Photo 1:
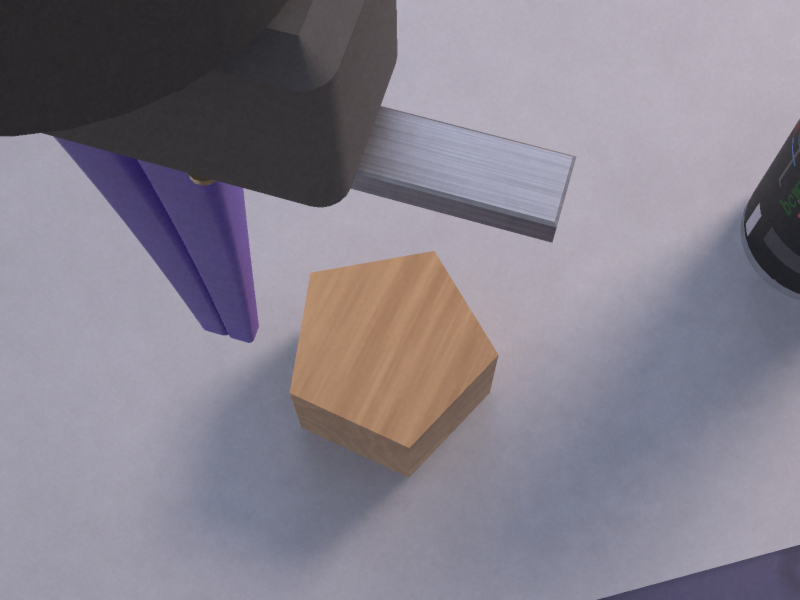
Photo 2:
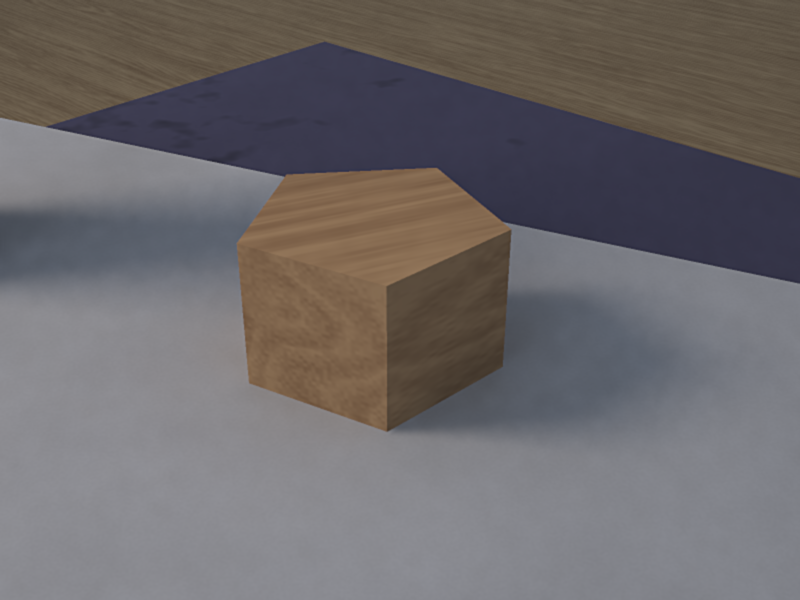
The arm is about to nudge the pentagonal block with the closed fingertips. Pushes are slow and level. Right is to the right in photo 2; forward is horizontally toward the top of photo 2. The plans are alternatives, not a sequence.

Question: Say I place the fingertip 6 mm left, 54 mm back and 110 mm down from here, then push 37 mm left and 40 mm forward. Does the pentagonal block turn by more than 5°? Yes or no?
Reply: Yes

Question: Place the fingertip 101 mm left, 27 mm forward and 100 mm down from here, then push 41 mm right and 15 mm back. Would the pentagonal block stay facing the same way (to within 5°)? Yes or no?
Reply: Yes

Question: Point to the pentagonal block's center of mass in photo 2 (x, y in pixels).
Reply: (372, 286)

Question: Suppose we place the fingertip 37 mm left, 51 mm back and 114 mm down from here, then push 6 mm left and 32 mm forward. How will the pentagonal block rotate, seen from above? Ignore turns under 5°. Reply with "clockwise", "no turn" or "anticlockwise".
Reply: no turn

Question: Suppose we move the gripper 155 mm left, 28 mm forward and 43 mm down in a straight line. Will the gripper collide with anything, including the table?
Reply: No.

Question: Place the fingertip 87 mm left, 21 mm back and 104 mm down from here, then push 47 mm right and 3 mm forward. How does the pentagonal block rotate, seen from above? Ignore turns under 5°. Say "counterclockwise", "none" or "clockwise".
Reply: counterclockwise

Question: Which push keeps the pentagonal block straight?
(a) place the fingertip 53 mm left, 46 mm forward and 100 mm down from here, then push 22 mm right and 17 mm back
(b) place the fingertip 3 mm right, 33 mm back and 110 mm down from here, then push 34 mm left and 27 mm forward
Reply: (b)

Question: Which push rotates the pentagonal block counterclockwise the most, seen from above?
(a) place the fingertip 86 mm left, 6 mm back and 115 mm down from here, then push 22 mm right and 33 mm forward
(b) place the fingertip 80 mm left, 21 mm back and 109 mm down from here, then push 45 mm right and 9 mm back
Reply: (b)

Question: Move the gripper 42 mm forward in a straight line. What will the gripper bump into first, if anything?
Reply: Nothing

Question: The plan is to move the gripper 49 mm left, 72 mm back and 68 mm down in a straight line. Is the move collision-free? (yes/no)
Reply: yes
